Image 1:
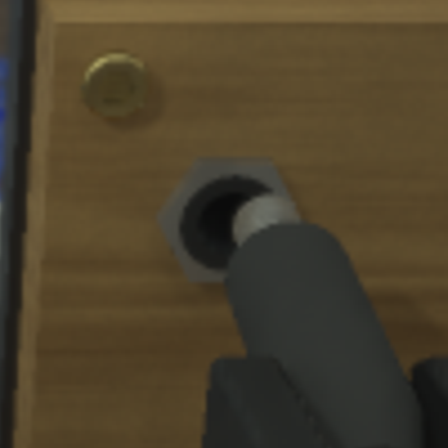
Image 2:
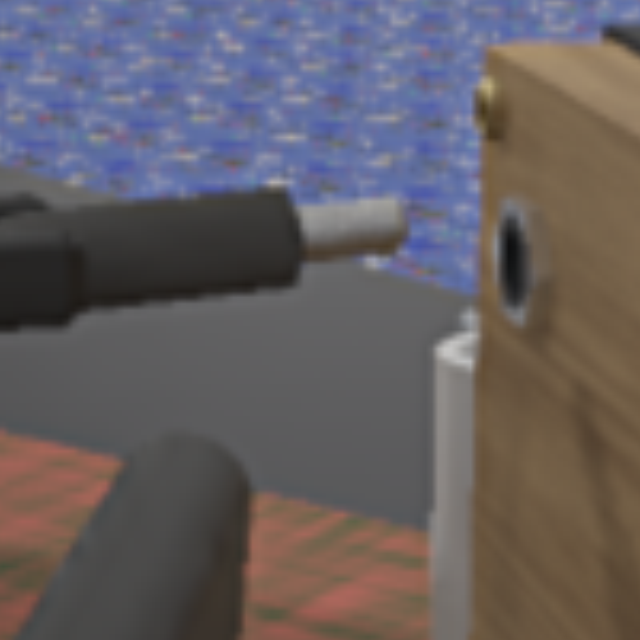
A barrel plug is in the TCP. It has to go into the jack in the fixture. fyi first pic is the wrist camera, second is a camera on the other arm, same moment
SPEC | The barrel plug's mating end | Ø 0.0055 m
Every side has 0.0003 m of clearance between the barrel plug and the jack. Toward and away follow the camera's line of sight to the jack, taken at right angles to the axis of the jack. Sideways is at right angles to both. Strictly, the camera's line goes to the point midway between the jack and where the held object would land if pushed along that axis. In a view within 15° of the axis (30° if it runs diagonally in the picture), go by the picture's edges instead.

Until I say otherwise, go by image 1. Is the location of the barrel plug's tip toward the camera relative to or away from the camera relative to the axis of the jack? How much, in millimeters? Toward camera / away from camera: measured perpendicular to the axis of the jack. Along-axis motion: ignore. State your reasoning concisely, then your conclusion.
Image 1: tip at (264, 221), jack at (230, 223)
Image 2: tip at (403, 224), jack at (513, 262)
Let g be the gap along the axis, d the offset away from image 1's camera, and s the offset to the right in image 1
s ≈ 2.6 mm
In image 1 it looks 1.2 mm out along the axis: 0.41 g + 0.91 d - 0.02 s = 1.2
In image 2 it looks 10.1 mm out along the axis: 0.95 g - 0.09 d - 0.29 s = 10.1
Solving: g = 11.1 mm, d = -3.6 mm
Answer: 3.6 mm toward
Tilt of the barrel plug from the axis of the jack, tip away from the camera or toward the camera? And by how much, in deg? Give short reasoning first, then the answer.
If it were straight, the barrel plug would be seen about 24° from end-on
It's seen about 26° from end-on
Its tail end leans 26 - 24 = 2° away from the camera, so its tip points toward the camera
Answer: 2° toward
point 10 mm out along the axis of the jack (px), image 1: (253, 264)
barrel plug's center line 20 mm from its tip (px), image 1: (308, 328)
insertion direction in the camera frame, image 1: [0.02, -0.44, 0.90]
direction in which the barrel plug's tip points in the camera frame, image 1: [0.06, -0.49, 0.87]
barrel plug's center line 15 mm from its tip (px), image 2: (247, 240)
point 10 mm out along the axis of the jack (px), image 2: (412, 268)
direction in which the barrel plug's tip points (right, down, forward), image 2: [0.95, -0.14, 0.27]
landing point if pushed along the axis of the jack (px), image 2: (515, 218)
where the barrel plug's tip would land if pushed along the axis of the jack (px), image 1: (238, 178)
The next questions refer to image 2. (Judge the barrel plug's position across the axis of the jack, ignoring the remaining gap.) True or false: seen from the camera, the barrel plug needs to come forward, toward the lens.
False
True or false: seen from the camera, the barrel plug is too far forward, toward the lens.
True
